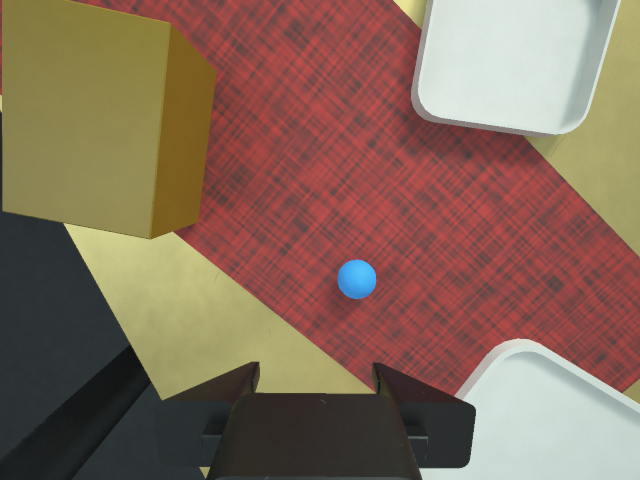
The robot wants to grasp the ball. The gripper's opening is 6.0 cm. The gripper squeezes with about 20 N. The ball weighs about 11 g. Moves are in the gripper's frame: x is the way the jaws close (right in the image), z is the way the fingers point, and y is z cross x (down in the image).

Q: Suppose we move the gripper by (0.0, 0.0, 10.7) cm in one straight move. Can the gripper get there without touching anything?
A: No.
